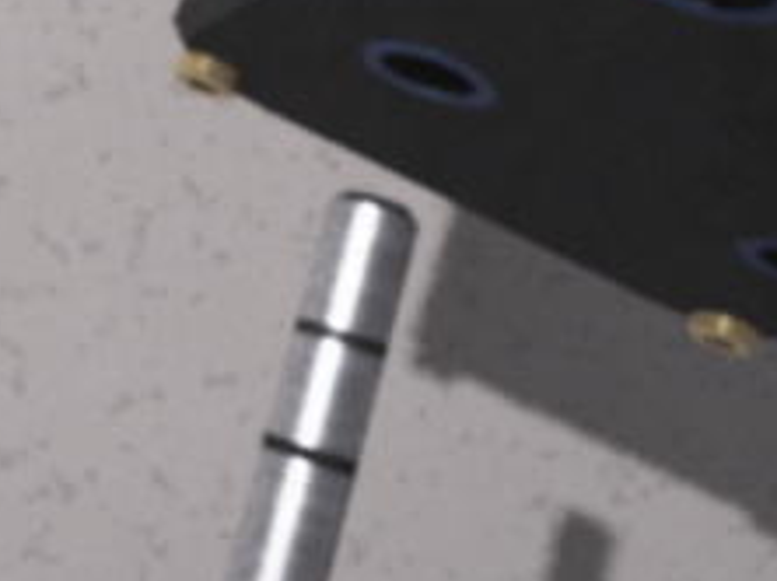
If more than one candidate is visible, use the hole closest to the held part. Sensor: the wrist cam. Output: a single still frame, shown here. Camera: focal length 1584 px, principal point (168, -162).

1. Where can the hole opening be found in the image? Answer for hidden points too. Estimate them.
(428, 74)

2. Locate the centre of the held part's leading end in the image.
(377, 200)

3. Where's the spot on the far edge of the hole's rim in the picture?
(422, 89)

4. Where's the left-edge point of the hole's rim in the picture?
(379, 57)

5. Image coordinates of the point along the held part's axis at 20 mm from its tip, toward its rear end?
(297, 501)

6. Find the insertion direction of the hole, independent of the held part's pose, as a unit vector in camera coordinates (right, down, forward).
[0.37, -0.84, 0.39]

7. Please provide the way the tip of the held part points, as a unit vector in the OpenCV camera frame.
[0.30, -0.90, 0.31]

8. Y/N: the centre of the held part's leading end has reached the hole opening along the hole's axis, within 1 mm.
No

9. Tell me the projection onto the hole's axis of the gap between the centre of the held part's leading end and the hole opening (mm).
9.0 mm

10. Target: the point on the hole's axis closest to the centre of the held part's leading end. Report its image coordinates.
(386, 195)

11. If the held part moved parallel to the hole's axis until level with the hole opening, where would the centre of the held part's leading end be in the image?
(419, 80)

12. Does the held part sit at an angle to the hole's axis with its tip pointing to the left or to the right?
Left

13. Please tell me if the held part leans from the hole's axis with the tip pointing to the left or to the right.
Left

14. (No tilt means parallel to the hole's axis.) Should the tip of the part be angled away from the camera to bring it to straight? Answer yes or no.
yes
